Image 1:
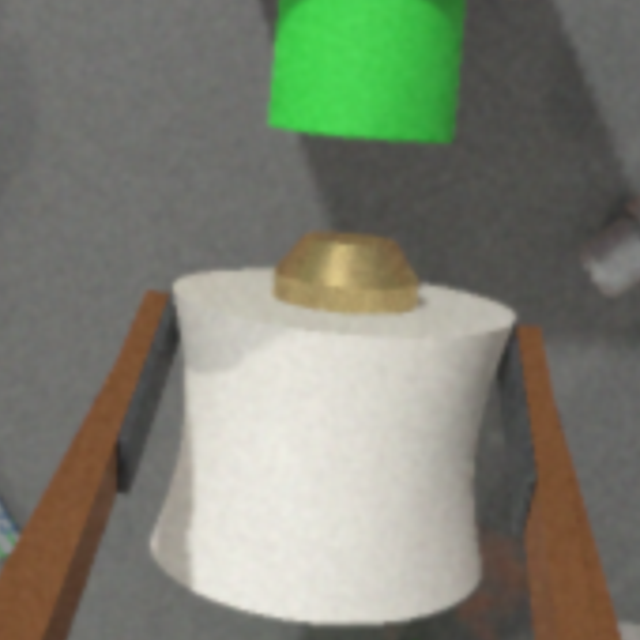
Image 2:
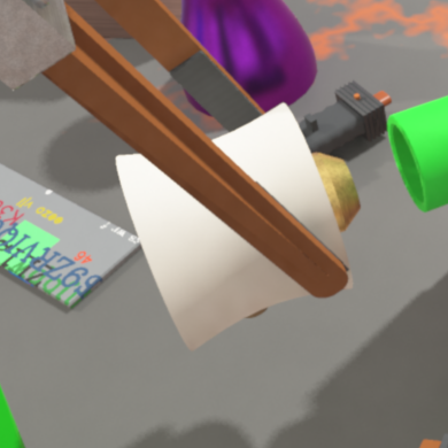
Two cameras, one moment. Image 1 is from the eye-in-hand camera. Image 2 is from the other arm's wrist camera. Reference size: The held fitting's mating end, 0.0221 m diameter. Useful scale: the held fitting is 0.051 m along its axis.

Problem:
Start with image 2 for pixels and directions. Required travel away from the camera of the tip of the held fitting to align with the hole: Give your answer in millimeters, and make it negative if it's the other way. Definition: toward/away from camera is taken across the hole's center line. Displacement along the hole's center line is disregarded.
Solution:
0.0

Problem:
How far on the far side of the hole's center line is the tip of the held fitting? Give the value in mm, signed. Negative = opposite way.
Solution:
0.0
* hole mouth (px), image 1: (360, 134)
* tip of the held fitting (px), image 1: (350, 238)
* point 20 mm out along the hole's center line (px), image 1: (347, 265)
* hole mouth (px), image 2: (406, 164)
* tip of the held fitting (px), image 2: (350, 184)
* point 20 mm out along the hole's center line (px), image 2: (336, 189)
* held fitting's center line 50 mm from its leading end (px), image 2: (161, 252)
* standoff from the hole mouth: 15.9 mm
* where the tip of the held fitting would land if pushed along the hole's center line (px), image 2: (406, 164)
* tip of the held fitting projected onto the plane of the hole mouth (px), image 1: (360, 134)
